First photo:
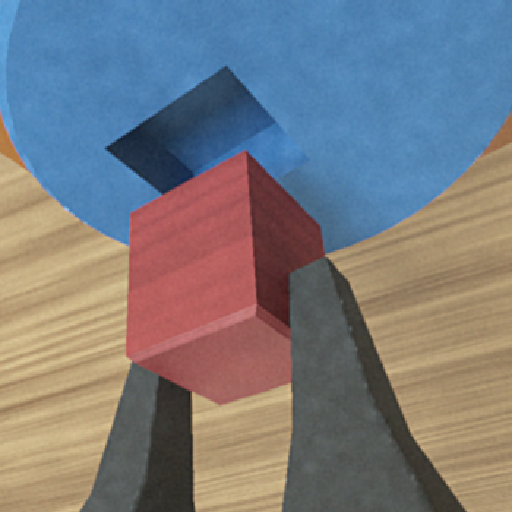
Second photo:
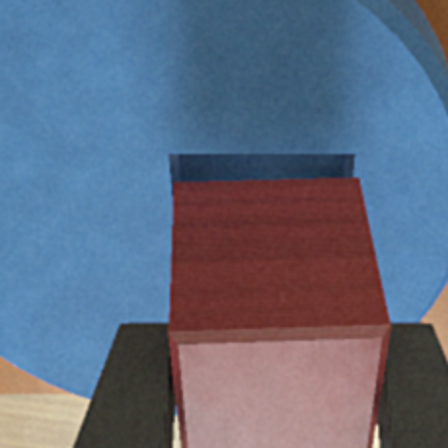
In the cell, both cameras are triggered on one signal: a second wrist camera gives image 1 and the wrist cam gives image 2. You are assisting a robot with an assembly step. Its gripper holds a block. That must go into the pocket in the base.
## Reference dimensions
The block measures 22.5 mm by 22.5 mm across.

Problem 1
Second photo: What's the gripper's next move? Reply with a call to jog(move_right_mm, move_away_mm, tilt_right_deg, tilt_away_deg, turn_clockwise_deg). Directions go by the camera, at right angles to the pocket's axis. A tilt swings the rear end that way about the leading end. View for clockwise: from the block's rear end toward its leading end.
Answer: jog(-0.6, 4.4, -3, -1, 0)
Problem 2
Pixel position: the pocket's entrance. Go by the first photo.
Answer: [210, 154]
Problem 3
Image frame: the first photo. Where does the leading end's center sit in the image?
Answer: [227, 215]
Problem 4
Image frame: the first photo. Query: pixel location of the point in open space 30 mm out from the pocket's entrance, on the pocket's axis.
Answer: [224, 305]
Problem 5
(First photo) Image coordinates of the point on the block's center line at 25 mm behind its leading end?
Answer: [234, 349]
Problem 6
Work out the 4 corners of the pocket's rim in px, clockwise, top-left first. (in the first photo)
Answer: [104, 148], [226, 65], [310, 160], [197, 222]
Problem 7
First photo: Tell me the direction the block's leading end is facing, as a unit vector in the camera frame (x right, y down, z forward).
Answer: [-0.04, -0.89, 0.46]
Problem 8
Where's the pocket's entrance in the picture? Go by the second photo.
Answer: [261, 230]
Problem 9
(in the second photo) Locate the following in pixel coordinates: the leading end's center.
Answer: [265, 249]
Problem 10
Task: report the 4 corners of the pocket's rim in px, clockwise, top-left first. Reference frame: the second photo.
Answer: [168, 153], [355, 153], [342, 296], [180, 296]
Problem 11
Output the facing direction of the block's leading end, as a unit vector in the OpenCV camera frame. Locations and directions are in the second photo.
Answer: [-0.05, -0.73, 0.68]
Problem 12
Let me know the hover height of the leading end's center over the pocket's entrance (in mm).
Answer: 10 mm
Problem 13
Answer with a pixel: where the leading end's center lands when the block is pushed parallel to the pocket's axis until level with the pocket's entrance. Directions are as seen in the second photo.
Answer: [265, 204]
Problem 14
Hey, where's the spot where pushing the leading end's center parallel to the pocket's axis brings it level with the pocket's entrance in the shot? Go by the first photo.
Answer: [222, 170]
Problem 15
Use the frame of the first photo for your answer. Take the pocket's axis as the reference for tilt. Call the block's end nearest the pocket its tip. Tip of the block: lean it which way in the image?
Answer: Left
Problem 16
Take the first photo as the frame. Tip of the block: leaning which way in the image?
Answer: Right
